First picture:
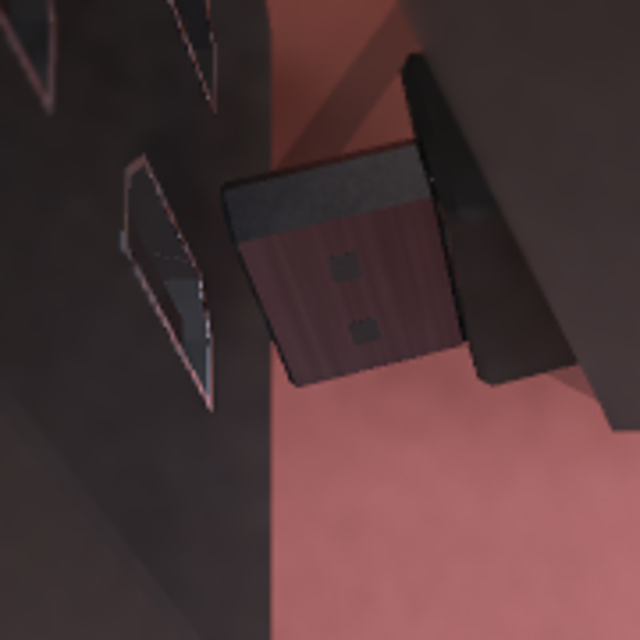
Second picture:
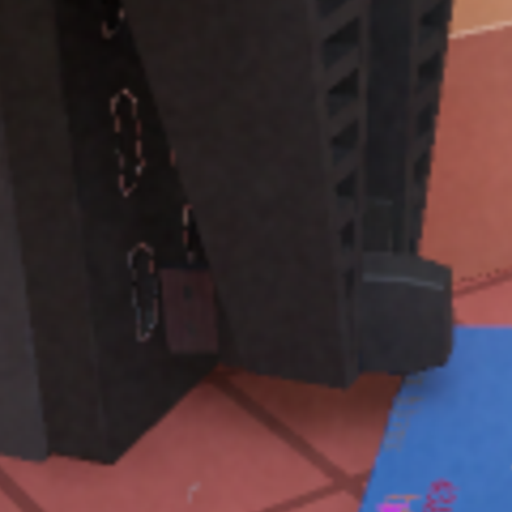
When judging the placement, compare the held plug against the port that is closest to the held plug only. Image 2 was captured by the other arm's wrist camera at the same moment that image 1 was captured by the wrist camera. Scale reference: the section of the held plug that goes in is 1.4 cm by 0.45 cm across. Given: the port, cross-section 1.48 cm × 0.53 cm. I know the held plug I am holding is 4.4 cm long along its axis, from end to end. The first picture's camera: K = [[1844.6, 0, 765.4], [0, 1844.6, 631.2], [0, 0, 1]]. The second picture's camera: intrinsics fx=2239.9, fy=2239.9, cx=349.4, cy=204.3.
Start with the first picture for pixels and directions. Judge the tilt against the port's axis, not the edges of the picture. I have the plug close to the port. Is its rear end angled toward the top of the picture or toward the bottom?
Top
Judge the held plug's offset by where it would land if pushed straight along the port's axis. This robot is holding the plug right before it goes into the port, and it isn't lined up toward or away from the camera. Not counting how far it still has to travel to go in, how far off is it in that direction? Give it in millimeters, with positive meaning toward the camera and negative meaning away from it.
-2 mm
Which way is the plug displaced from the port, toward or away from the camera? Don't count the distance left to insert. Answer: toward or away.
away
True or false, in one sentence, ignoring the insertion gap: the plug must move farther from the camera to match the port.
False, it must not move farther from the camera.
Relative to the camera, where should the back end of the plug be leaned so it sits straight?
Toward the camera
